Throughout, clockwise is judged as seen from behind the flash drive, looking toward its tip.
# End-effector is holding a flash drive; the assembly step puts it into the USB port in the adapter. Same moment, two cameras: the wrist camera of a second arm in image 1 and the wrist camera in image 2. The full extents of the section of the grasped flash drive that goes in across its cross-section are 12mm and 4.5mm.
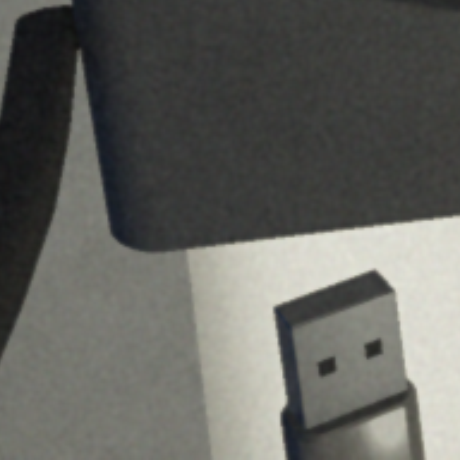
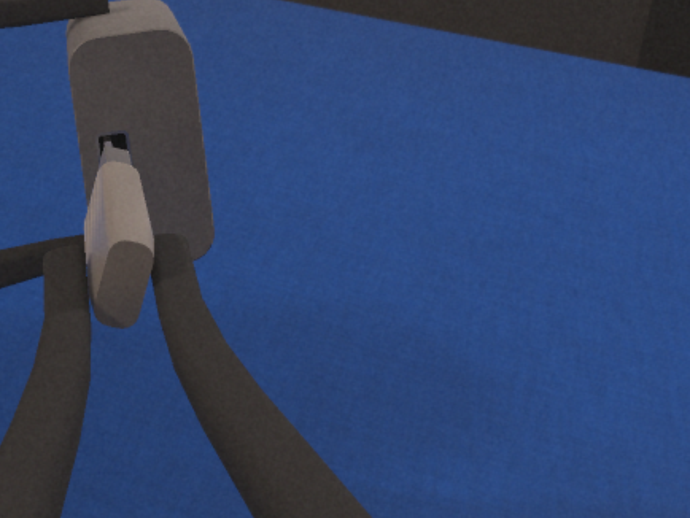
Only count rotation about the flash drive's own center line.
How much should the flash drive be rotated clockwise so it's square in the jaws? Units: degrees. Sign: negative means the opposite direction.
-21.7
